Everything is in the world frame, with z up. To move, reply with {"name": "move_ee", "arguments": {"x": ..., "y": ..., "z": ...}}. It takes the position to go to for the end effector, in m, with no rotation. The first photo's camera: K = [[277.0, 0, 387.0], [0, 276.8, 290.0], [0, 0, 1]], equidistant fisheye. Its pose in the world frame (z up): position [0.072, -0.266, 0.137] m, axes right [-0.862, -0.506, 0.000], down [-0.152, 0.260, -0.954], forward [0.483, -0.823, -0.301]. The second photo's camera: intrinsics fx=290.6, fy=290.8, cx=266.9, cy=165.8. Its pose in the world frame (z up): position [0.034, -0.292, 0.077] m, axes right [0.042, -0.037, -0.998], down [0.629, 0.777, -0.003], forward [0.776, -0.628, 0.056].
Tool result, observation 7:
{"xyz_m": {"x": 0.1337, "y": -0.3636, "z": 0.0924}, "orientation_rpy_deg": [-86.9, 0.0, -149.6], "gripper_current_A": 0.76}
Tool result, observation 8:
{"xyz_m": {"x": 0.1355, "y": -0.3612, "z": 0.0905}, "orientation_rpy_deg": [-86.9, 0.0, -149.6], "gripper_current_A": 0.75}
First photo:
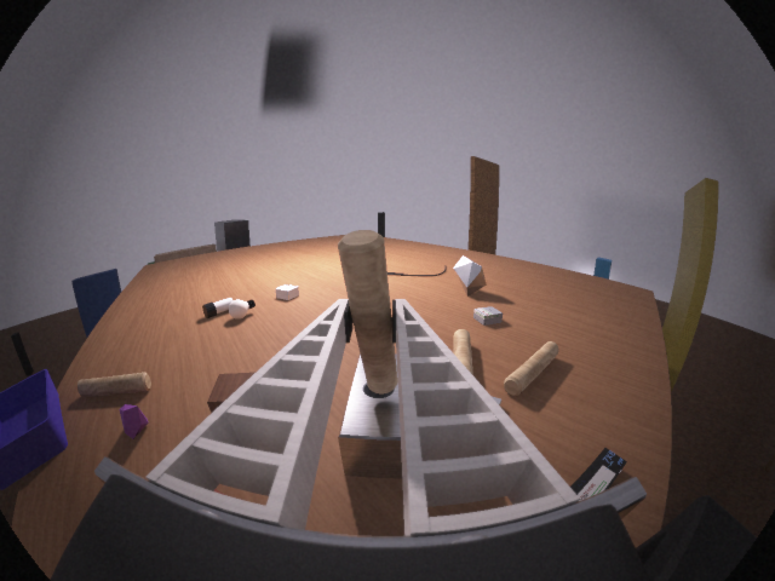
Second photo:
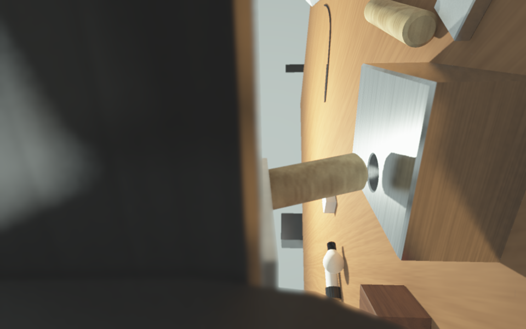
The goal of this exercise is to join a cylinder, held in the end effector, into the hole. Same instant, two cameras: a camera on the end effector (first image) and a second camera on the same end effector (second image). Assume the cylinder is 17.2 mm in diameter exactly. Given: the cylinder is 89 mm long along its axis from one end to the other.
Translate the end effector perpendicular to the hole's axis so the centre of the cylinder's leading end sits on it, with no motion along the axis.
{"name": "move_ee", "arguments": {"x": 0.1398, "y": -0.3635, "z": 0.0905}}

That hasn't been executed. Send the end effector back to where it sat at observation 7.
{"name": "move_ee", "arguments": {"x": 0.1337, "y": -0.3636, "z": 0.0924}}
